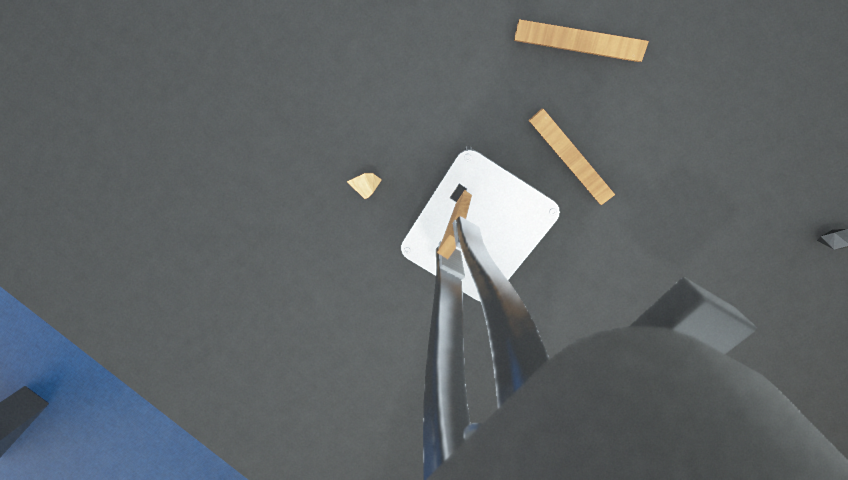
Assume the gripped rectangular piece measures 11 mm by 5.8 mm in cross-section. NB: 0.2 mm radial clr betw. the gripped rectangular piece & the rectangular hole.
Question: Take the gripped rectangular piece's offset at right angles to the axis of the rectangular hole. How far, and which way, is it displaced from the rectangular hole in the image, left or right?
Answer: 3.8 mm right

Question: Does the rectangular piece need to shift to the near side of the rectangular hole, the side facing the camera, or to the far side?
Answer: near

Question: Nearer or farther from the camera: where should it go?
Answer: nearer

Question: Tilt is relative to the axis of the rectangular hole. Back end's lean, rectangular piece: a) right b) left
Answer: b

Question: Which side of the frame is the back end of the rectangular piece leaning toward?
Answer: Left

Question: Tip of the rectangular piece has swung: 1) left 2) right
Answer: 2
